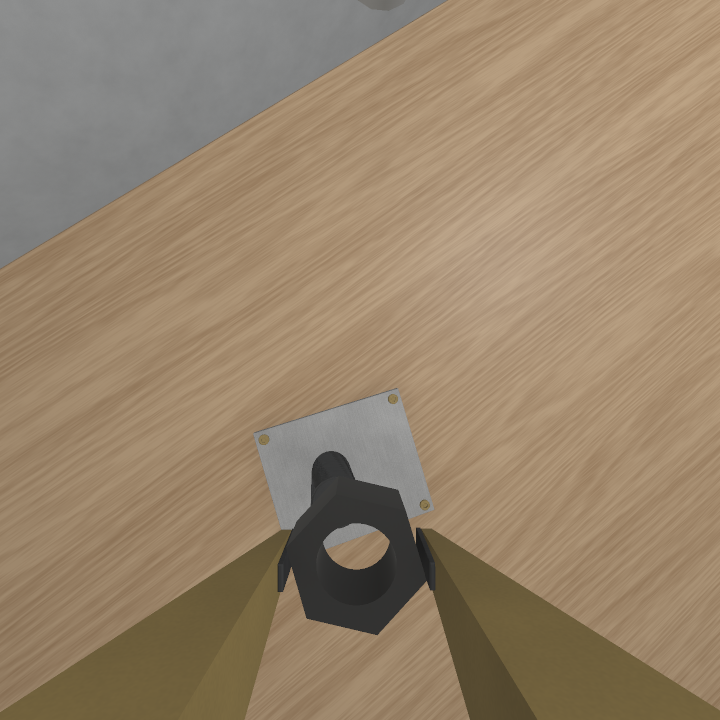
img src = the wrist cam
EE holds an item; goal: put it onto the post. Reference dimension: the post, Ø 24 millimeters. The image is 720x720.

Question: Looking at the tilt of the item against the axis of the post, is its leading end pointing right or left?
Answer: right
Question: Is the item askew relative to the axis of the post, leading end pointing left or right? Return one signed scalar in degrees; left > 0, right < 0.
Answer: -6
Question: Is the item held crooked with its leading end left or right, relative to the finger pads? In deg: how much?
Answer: 0°
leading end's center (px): (356, 534)
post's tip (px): (336, 503)
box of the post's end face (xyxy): [312, 479, 360, 527]
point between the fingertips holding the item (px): (356, 538)
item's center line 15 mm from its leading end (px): (356, 555)
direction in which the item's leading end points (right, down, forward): [-0.01, 0.04, 1.00]
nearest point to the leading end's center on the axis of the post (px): (342, 536)
